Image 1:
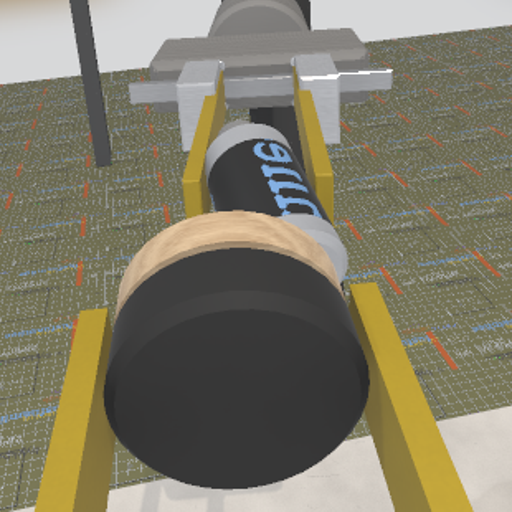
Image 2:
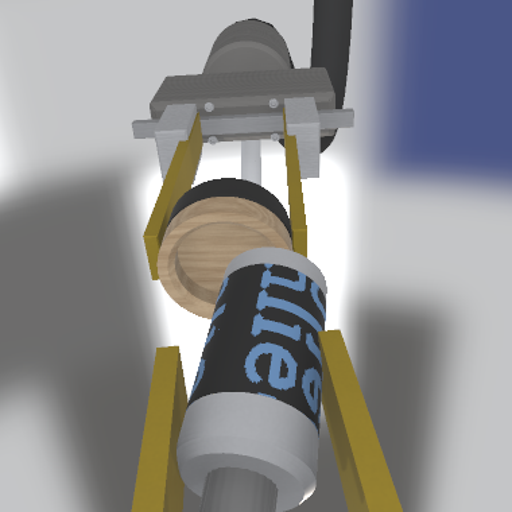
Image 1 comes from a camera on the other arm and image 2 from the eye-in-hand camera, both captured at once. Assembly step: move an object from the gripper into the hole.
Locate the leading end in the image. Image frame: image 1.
[296, 279]
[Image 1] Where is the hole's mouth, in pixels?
[229, 305]
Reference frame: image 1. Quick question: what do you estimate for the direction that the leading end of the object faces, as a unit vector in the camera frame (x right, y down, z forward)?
[0.21, 0.51, -0.84]
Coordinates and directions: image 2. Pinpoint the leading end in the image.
[275, 280]
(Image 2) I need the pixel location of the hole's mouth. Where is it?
[225, 270]
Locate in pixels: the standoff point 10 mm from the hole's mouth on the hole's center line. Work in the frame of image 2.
[223, 291]
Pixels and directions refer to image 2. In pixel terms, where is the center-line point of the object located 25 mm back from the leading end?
[262, 360]
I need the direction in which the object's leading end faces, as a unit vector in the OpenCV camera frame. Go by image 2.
[0.15, -0.60, 0.79]
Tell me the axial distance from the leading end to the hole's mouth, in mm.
21.8
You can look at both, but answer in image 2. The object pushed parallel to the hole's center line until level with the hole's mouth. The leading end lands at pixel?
[274, 234]
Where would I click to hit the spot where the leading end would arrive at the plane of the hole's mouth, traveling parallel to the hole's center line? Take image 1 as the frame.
[313, 347]
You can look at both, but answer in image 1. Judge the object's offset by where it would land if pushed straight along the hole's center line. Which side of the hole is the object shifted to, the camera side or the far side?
The far side, 14.4 mm.
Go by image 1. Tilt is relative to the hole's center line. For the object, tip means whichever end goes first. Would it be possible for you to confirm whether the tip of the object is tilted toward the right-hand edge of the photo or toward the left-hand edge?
It is tilted toward the right-hand edge.
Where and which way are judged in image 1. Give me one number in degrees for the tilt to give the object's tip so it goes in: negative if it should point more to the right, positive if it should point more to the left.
+7°
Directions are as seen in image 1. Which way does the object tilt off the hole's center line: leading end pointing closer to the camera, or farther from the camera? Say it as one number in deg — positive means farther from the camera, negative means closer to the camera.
8
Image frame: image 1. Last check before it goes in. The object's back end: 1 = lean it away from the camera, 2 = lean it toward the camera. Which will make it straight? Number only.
1
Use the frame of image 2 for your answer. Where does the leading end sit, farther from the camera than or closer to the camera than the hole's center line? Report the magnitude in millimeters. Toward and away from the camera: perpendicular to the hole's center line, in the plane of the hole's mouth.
14.7 mm closer
